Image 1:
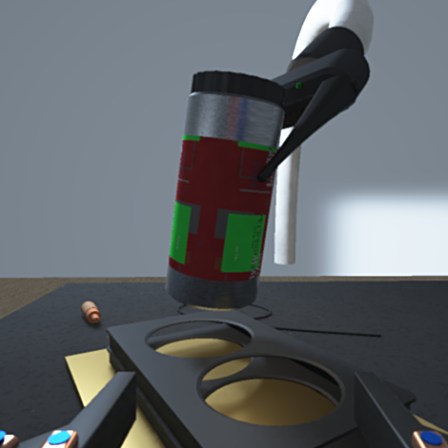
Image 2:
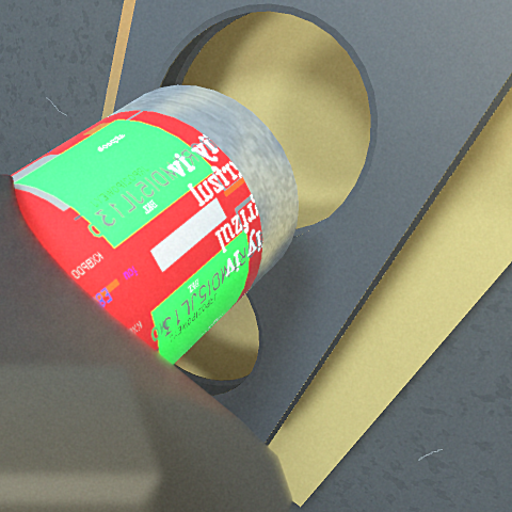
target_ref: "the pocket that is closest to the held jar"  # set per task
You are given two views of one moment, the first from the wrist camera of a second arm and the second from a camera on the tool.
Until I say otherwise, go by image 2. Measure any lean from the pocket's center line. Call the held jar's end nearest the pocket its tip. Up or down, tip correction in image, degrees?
Down 8.3°
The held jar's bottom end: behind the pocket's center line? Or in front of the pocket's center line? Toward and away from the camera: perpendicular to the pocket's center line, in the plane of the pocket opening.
behind
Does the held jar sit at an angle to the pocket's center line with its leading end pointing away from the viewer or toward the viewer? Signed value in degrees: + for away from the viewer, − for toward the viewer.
-5.0
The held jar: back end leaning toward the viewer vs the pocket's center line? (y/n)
no
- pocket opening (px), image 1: [200, 335]
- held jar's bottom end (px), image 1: [211, 292]
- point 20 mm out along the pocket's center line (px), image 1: [200, 307]
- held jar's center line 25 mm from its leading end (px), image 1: [215, 258]
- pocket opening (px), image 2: [242, 139]
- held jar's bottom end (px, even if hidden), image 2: [193, 190]
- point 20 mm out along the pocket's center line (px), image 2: [208, 154]
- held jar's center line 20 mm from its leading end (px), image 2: [153, 222]
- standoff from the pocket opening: 31.4 mm
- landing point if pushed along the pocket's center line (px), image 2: [248, 163]
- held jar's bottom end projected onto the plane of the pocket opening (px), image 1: [210, 337]
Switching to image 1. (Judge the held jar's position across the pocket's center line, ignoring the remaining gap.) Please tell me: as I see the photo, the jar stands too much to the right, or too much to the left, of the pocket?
Too much to the right
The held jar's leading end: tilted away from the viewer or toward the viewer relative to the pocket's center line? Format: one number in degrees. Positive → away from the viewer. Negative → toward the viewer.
7.1
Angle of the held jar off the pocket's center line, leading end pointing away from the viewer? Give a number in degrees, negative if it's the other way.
7.1
